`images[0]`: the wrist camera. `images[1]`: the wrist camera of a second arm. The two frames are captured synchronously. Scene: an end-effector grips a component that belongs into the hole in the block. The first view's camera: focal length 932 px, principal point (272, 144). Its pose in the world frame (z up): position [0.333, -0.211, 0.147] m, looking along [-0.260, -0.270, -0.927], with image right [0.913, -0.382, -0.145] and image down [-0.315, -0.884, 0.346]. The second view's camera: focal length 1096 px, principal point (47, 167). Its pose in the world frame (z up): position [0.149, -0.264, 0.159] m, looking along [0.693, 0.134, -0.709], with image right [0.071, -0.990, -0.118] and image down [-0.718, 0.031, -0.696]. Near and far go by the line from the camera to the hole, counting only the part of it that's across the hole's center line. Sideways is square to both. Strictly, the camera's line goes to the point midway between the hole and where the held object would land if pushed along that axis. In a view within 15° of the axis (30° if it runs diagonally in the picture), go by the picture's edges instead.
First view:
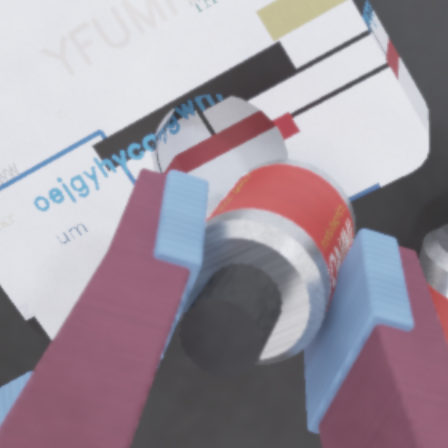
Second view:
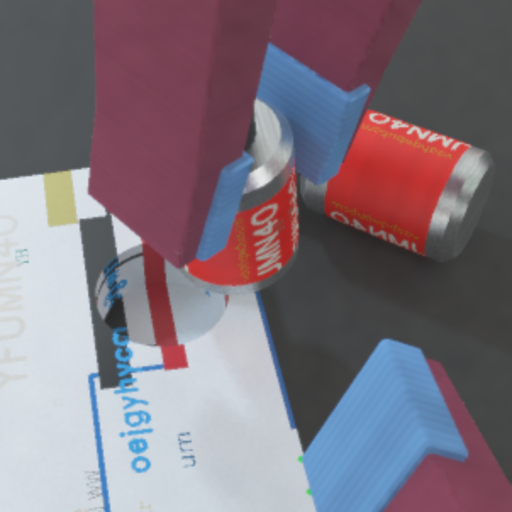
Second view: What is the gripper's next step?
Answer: Swing the component's rear end 5° right and 4° away from the camera, pivoting on its leading end. Shift the component 14 mm left and 9 mm toward the camera. Then slide it straight in.
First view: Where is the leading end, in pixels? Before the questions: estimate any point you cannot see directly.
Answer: (292, 218)
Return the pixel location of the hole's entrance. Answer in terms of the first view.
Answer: (219, 160)
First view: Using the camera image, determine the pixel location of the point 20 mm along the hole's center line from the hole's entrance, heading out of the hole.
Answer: (195, 204)
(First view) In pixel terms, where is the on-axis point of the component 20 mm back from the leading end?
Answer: (265, 263)
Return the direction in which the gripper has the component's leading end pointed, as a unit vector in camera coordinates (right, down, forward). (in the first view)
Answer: [0.24, -0.29, 0.93]
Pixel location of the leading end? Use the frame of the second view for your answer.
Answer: (235, 248)
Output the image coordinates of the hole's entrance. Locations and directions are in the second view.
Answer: (161, 291)
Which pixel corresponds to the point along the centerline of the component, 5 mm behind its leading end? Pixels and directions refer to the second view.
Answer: (233, 233)
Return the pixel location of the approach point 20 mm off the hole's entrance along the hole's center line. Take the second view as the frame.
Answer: (156, 223)
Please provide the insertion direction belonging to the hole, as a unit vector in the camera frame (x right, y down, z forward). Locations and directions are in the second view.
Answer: [0.12, 0.70, 0.71]
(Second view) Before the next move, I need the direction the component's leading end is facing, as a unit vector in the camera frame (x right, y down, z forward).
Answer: [0.20, 0.64, 0.74]
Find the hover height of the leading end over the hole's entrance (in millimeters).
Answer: 2 mm
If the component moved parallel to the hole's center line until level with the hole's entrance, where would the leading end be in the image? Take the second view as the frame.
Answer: (235, 254)
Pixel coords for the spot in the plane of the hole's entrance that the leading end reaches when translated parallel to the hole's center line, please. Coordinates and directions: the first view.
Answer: (293, 213)
